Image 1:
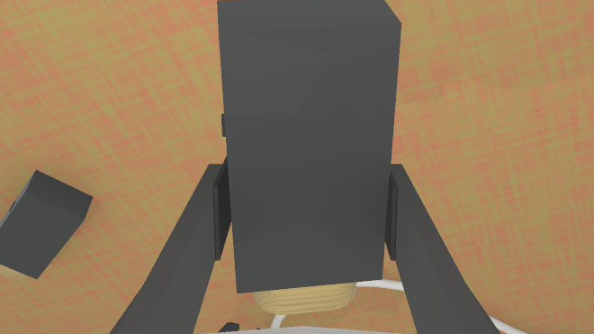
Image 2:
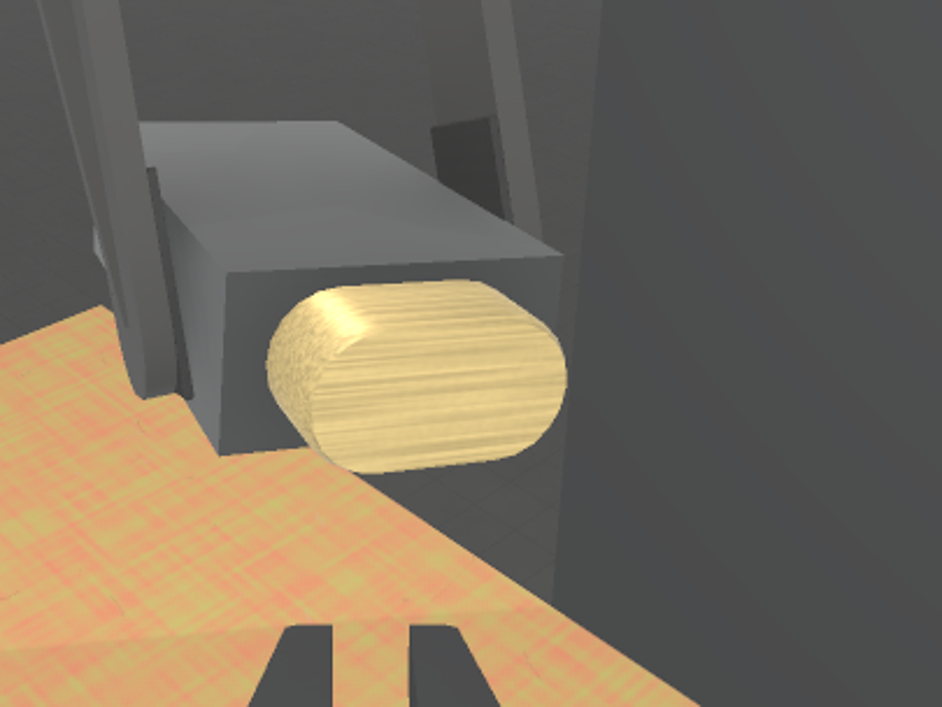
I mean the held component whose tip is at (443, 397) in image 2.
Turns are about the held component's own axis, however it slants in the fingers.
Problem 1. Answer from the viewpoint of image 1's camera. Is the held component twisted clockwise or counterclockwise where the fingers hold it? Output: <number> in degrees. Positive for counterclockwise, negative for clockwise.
8
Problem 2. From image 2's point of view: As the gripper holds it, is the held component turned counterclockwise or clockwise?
clockwise
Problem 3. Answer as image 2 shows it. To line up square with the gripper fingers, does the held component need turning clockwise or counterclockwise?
counterclockwise
